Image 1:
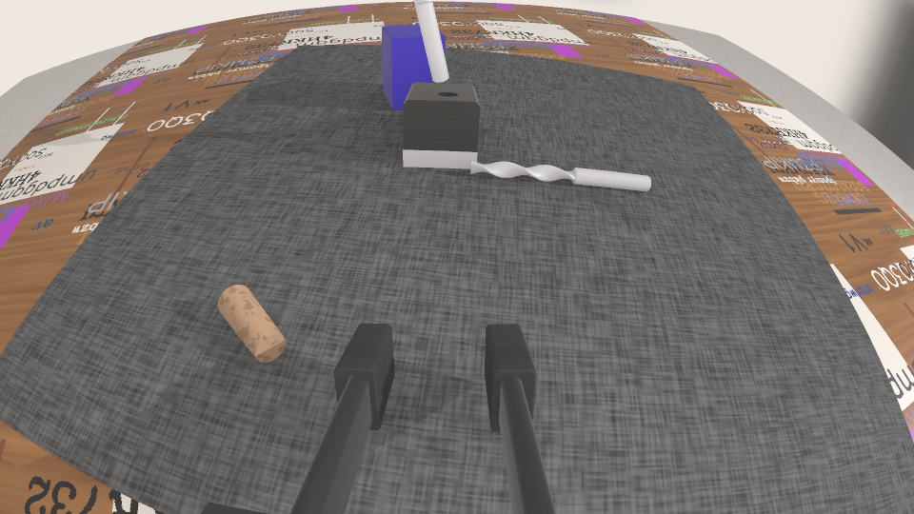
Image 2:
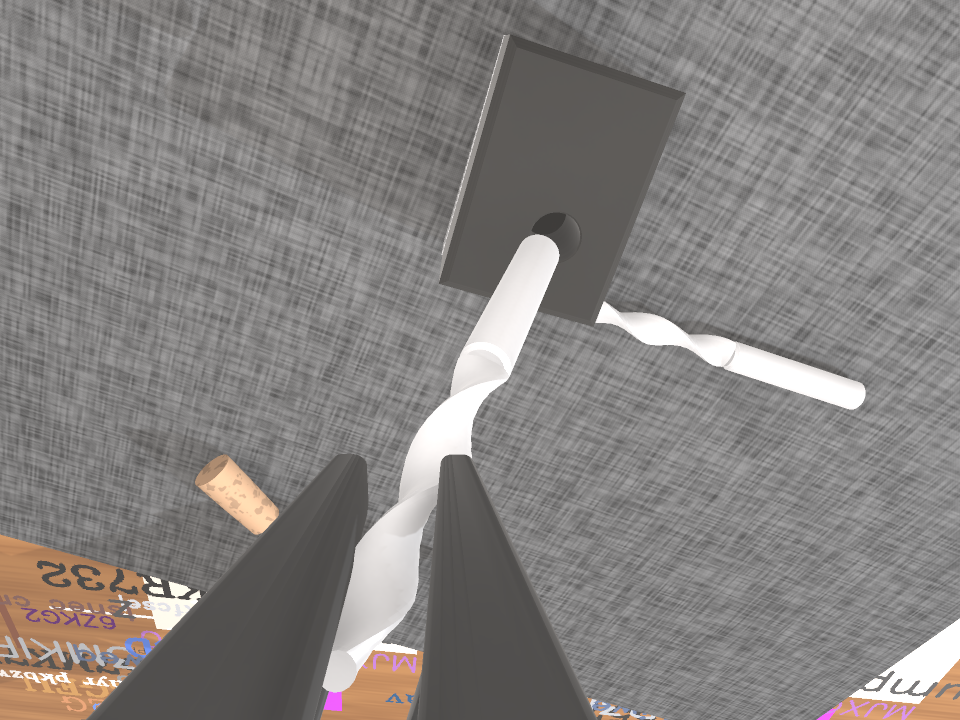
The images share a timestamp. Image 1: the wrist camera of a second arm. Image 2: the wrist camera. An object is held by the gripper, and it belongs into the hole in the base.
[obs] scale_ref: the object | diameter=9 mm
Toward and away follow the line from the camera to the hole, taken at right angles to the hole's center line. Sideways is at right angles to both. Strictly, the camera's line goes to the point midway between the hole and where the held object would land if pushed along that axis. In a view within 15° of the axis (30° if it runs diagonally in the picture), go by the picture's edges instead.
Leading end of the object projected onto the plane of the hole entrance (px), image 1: (440, 94)

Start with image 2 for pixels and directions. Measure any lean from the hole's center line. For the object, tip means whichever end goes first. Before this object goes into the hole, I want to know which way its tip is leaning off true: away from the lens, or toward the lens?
Toward the lens

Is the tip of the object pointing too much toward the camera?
Yes
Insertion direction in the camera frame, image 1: [-0.05, 0.84, 0.54]
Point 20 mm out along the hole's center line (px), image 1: (449, 58)
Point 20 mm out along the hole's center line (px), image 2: (566, 263)

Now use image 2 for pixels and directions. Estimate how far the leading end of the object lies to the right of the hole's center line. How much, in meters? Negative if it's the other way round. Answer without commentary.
-0.004

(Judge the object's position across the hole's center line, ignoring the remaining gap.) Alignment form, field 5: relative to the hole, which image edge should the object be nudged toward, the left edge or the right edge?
Right edge
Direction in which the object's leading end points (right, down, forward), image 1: [0.18, 0.67, 0.72]
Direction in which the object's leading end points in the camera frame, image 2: [0.27, -0.55, 0.79]
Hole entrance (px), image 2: (555, 237)
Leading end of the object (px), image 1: (441, 80)

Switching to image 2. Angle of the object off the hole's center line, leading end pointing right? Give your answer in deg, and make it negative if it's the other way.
19.2

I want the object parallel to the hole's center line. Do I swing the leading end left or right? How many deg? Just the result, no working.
19.2° left
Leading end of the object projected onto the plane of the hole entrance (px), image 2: (536, 242)
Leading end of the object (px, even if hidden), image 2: (539, 252)
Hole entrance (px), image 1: (447, 94)
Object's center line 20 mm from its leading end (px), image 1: (433, 46)
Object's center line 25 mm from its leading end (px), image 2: (512, 308)

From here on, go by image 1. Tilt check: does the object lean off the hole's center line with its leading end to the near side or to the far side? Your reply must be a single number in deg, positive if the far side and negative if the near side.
14.2
